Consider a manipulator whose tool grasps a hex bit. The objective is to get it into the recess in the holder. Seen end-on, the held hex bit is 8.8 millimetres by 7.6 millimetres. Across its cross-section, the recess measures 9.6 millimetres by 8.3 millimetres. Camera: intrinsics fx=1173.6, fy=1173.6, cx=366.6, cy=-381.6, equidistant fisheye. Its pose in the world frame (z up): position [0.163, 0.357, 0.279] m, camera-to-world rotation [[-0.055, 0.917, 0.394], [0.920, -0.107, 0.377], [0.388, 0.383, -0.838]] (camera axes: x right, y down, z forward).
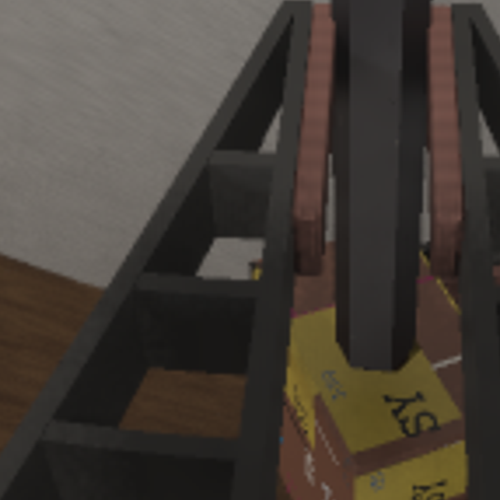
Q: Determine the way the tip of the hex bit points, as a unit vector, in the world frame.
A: [0.99, 0.01, 0.11]

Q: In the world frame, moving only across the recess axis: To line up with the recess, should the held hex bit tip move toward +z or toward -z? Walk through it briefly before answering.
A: Move to the right ≈ 0.6 mm, along [-0.05, 0.91, 0.42]
Move away from the viewer ≈ 4.9 mm, along [0.10, 0.42, -0.90]
z: 0.6 × 0.42 + 4.9 × -0.9 = -4.2 mm
Answer: -z

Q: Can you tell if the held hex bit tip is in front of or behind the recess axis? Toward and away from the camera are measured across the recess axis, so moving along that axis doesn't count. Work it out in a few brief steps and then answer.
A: Tip at (374, 346), recess at (380, 344)
Gap along the axis ≈ 6.0 mm
Pushed straight in, it lands at (374, 376)
Its miss has a component of 32.2 px toward the viewer
Scale that way ≈ 6.52 px/mm
Offset = 32.2 / 6.52 = 4.9 mm
Answer: in front

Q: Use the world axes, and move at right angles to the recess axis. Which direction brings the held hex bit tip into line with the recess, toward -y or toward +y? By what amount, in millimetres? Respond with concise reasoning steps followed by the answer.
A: Move to the right ≈ 0.6 mm, along [-0.05, 0.91, 0.42]
Move away from the viewer ≈ 4.9 mm, along [0.10, 0.42, -0.90]
y: 0.6 × 0.91 + 4.9 × 0.42 = 2.6 mm
Answer: +y, 2.6 mm

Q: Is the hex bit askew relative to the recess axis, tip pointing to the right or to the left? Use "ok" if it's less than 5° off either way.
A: ok

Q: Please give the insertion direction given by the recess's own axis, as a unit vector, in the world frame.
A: [0.99, 0.00, 0.11]

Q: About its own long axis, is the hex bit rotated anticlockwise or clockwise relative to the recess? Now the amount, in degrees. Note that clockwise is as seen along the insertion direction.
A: 0°

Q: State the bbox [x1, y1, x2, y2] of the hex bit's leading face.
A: [342, 323, 407, 370]

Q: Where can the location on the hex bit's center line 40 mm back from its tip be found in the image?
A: (379, 87)

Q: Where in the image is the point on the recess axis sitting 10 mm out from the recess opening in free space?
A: (382, 292)

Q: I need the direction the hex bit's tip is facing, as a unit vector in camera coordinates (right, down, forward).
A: [-0.01, 0.95, 0.30]
